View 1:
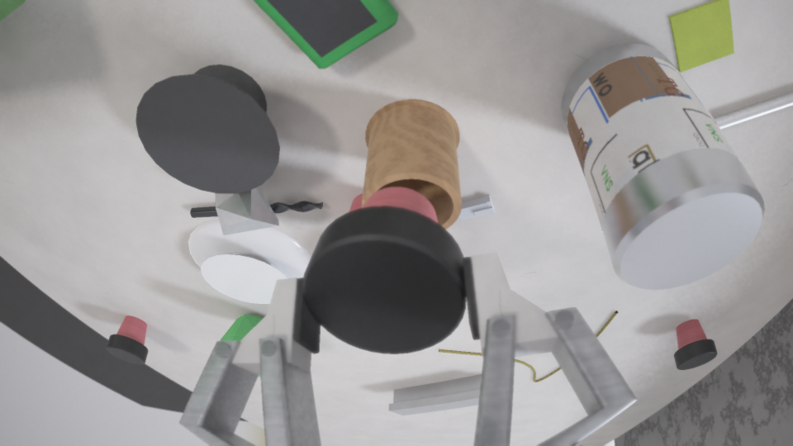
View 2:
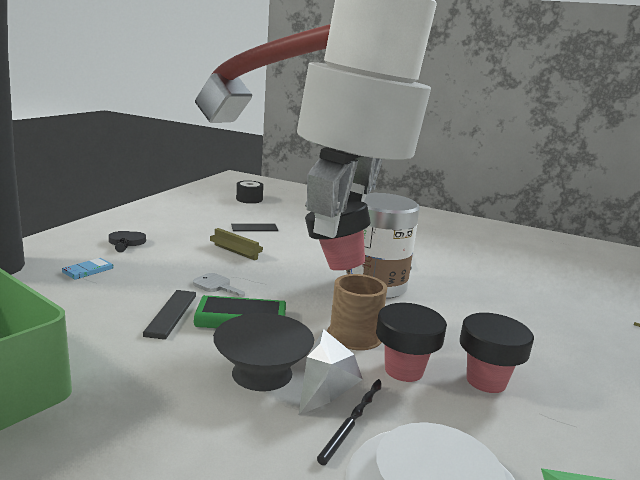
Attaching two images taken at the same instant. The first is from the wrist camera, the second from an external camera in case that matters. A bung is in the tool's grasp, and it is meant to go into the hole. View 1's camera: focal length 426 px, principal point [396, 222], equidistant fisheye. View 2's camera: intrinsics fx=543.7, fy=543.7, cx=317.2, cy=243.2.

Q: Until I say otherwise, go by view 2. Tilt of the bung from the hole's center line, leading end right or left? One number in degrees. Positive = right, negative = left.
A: 17.6
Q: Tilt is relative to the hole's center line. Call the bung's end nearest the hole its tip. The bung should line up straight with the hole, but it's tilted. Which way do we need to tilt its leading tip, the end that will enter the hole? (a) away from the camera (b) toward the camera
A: a
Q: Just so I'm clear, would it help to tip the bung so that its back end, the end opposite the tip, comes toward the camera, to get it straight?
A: Yes
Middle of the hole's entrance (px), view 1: [411, 208]
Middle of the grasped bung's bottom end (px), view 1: [398, 220]
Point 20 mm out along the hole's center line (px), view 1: [410, 251]
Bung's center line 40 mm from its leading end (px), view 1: [382, 304]
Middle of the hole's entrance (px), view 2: [360, 284]
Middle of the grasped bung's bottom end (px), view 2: [347, 264]
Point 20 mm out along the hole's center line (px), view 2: [364, 259]
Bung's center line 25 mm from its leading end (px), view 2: [340, 230]
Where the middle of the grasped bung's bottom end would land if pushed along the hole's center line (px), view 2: [345, 282]
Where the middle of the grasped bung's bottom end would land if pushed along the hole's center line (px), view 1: [399, 189]
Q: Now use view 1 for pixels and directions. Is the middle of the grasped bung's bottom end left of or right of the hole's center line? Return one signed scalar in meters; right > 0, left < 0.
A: -0.0045
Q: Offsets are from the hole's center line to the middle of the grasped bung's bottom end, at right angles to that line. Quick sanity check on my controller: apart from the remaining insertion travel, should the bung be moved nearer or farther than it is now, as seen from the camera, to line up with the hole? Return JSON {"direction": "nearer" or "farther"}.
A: {"direction": "farther"}
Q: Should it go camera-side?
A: No.
